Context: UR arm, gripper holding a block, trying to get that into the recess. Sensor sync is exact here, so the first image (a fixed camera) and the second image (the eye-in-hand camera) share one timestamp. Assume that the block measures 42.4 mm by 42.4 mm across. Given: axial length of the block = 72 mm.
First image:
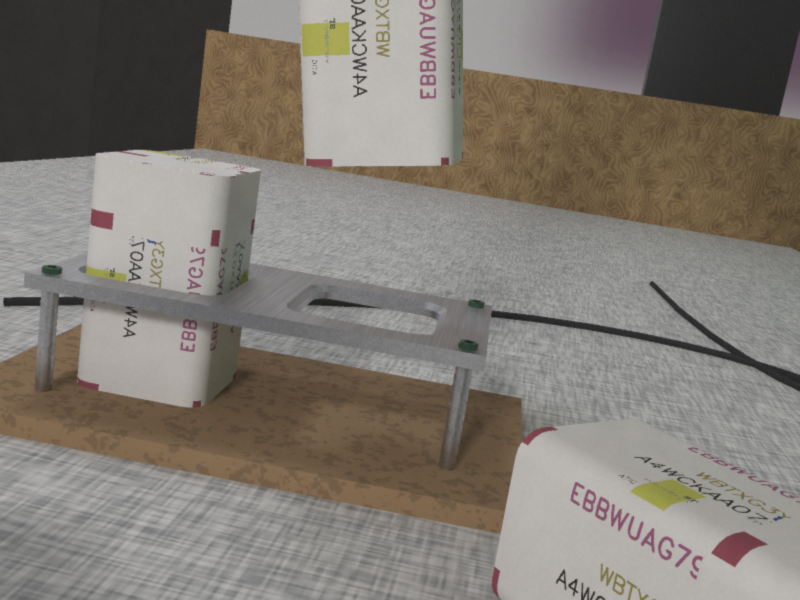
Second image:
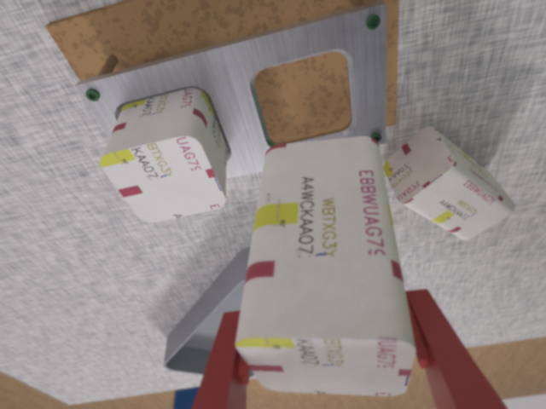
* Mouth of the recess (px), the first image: (370, 307)
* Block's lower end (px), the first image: (387, 161)
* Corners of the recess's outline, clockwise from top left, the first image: (288, 309), (318, 283), (442, 305), (431, 335)
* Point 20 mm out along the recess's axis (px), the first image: (379, 245)
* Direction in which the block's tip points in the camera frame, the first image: [0.02, 0.98, 0.20]
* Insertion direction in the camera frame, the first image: [-0.15, 0.96, 0.21]
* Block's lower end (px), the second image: (324, 182)
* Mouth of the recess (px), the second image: (306, 105)
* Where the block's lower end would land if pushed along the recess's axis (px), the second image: (307, 119)
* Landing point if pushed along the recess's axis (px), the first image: (364, 312)

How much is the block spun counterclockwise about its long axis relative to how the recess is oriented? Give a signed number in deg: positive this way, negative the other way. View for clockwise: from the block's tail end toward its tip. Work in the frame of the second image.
-2

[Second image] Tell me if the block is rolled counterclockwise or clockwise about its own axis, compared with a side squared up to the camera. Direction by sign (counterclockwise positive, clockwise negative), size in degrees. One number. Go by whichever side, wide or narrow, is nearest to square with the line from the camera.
5

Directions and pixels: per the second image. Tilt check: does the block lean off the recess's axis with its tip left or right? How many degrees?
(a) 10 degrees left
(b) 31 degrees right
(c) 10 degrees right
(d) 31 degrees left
c

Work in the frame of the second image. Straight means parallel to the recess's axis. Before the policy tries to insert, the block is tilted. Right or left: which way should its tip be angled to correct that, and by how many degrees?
Left, 10 degrees

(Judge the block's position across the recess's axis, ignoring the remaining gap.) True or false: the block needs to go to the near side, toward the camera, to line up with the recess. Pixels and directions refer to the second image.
True

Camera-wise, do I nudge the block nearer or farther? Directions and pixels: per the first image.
farther

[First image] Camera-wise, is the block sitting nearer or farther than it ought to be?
nearer
